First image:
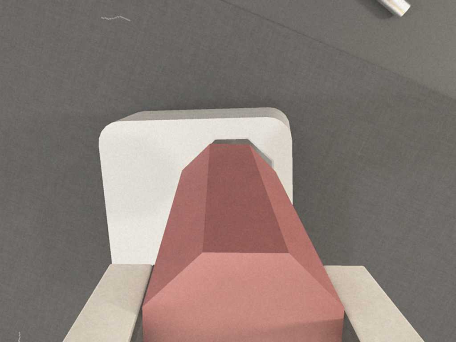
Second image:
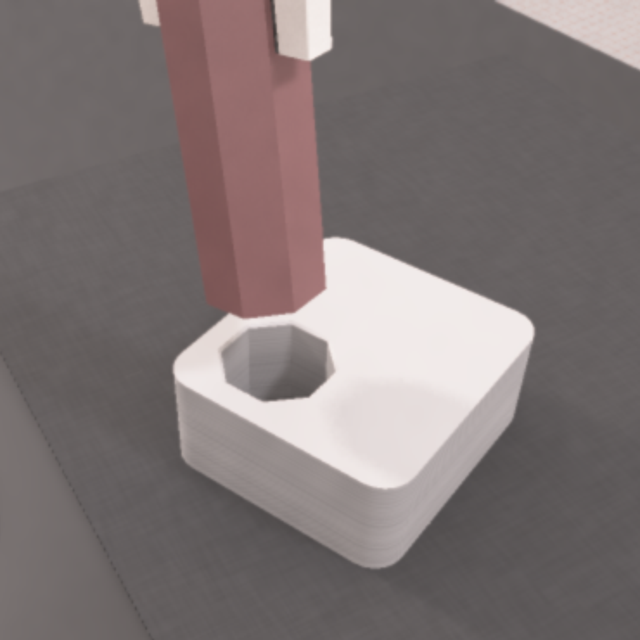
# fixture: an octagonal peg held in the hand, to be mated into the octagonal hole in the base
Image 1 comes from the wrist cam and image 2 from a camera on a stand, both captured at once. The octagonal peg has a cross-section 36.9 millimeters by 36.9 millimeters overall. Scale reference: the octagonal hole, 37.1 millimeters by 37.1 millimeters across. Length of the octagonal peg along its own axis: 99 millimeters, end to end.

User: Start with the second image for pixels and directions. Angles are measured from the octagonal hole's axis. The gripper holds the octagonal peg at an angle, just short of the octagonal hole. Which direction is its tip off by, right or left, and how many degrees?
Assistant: Right, 6 degrees
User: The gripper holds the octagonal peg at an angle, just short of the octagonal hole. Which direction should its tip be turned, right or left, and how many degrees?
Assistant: Left, 6 degrees
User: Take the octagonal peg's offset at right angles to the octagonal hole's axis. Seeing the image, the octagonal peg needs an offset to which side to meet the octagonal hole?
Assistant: The right
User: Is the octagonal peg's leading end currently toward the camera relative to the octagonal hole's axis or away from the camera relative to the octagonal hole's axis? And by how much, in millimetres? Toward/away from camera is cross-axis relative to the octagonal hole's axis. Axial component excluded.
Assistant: Toward, 2.6 mm
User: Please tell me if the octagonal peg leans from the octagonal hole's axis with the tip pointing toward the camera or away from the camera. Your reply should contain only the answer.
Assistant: Toward
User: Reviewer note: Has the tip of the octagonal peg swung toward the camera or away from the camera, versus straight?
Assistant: The tip has swung 5° toward the camera.
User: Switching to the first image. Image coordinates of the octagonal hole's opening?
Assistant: (232, 178)
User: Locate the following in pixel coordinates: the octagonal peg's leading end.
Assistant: (228, 189)
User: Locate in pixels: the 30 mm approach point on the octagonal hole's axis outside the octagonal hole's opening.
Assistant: (225, 197)
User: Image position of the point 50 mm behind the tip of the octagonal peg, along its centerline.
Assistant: (233, 239)
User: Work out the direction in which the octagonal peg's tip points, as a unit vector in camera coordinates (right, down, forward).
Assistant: [-0.03, -0.25, 0.97]
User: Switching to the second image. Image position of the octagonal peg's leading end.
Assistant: (264, 282)
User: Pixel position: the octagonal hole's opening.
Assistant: (277, 359)
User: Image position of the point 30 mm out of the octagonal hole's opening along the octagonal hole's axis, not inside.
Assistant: (278, 289)
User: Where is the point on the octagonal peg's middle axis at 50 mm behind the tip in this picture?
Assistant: (246, 131)
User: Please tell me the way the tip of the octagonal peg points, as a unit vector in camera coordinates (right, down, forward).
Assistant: [0.09, 0.75, 0.65]
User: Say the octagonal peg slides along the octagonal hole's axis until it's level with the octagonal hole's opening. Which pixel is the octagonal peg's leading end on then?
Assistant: (265, 364)
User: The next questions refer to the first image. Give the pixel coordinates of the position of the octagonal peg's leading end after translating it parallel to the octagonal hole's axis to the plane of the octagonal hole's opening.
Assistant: (236, 168)
